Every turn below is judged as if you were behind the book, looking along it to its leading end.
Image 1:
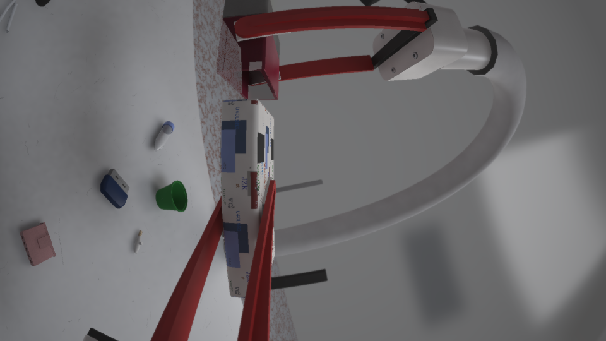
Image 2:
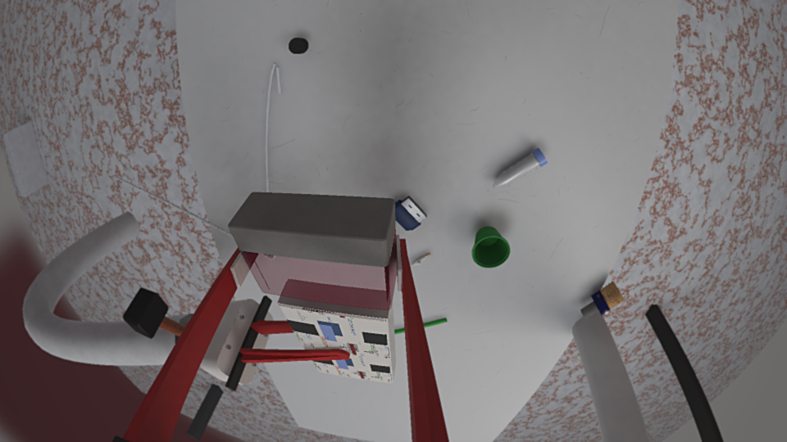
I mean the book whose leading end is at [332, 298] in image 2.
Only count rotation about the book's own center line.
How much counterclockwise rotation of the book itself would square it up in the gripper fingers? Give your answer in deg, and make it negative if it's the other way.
0
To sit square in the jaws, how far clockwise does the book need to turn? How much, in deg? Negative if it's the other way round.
0
